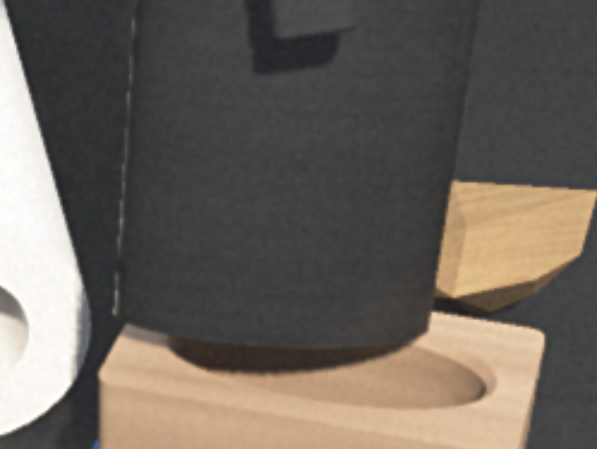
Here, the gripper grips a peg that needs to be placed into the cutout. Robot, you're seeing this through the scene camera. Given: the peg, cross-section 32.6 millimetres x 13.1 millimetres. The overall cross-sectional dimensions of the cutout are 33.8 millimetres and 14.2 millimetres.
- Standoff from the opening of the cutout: 3.4 mm
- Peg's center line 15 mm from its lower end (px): (287, 180)
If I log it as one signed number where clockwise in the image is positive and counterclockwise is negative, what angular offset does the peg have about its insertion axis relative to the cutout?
-18°
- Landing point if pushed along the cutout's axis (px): (270, 347)
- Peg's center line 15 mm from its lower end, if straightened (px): (281, 191)
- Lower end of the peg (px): (272, 320)
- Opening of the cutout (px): (324, 355)
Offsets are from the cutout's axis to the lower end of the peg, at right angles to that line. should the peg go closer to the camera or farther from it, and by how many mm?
closer to the camera, 0.7 mm
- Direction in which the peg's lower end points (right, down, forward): [-0.05, 0.86, 0.51]
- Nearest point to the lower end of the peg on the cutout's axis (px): (327, 328)
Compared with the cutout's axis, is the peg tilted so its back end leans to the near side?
No
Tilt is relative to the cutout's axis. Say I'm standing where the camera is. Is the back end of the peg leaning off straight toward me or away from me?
Away
